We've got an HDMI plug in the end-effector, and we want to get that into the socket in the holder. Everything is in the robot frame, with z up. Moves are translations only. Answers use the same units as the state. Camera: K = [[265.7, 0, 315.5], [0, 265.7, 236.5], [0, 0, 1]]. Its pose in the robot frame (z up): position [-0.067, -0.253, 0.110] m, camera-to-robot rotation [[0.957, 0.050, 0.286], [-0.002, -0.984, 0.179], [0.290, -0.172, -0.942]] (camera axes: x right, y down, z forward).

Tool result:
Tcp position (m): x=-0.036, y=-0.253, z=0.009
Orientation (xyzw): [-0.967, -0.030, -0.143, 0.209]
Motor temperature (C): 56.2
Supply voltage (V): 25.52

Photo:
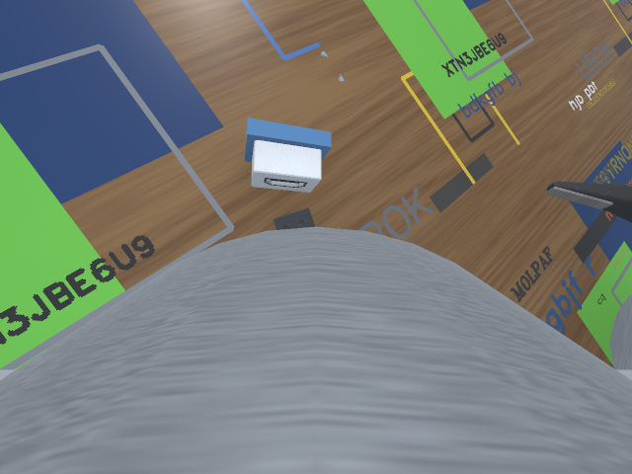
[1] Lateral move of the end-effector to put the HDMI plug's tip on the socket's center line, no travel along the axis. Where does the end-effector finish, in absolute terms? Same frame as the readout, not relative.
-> x=-0.039, y=-0.253, z=0.009
